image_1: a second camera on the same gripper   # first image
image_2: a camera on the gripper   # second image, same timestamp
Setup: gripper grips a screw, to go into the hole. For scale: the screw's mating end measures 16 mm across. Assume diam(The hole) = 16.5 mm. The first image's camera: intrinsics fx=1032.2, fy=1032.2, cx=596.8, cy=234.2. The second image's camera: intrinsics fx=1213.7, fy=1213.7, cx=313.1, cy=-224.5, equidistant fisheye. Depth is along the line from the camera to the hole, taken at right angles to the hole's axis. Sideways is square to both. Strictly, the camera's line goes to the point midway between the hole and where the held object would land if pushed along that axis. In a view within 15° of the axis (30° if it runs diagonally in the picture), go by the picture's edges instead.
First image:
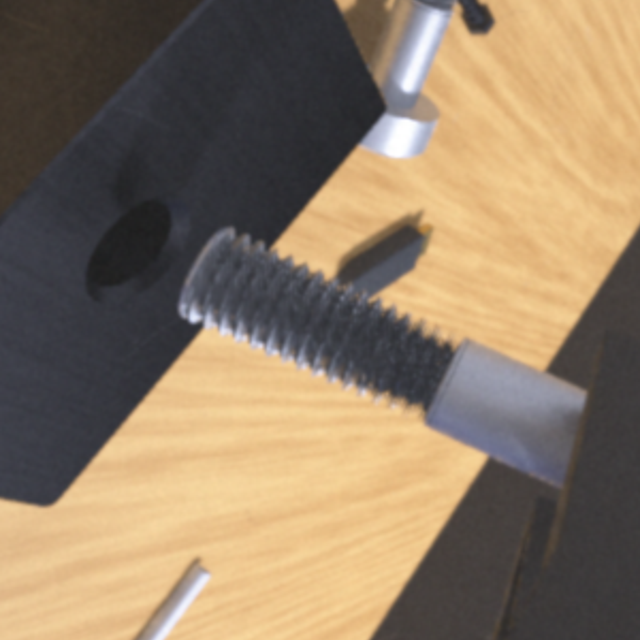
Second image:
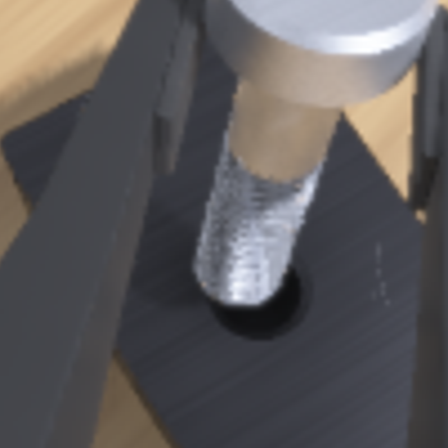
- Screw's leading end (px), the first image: (204, 270)
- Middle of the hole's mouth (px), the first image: (139, 250)
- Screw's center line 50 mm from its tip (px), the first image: (495, 404)
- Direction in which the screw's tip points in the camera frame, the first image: [-0.90, -0.43, -0.06]
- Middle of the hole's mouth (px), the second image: (259, 288)
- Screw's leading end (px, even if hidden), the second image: (237, 269)
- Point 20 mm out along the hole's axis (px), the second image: (267, 267)
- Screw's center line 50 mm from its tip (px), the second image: (286, 106)
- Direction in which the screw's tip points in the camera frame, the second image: [-0.19, 0.79, 0.58]
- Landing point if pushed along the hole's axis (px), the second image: (234, 283)
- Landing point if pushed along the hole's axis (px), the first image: (144, 226)

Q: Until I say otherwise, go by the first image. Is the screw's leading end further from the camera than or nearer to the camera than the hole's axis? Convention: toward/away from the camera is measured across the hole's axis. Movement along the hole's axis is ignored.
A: Nearer

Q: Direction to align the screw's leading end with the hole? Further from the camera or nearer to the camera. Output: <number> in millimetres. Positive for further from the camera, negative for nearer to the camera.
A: 3.5

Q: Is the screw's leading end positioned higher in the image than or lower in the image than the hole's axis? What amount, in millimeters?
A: Higher, 3.3 mm

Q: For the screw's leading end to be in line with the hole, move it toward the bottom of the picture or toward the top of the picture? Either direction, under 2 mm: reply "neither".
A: Down

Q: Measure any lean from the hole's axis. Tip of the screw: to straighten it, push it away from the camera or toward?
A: Away
